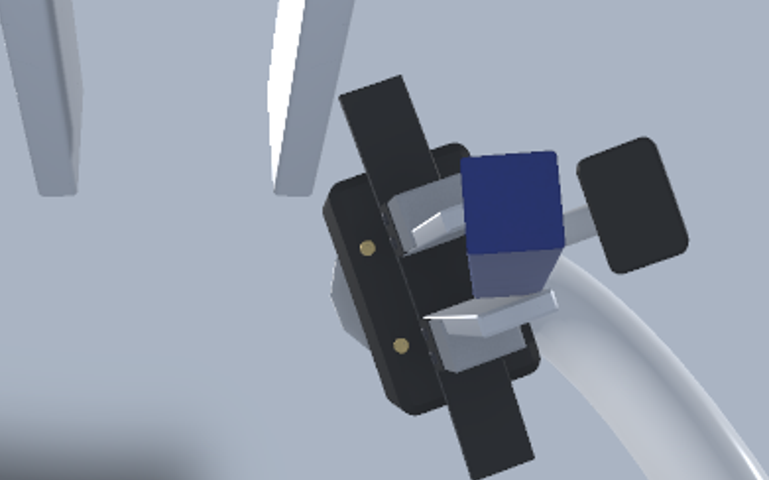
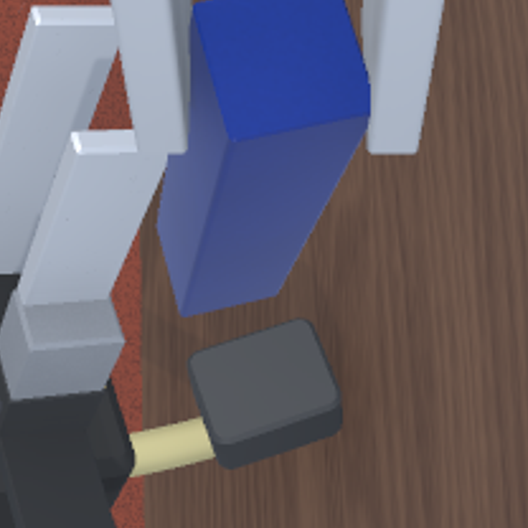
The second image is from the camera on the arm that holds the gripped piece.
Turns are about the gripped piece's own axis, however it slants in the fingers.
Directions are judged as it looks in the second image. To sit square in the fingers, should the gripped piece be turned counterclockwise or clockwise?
Clockwise
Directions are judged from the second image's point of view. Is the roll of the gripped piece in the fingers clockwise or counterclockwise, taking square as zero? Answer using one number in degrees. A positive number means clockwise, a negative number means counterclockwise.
-16
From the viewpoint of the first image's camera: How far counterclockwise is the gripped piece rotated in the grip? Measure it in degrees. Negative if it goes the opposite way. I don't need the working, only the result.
-16
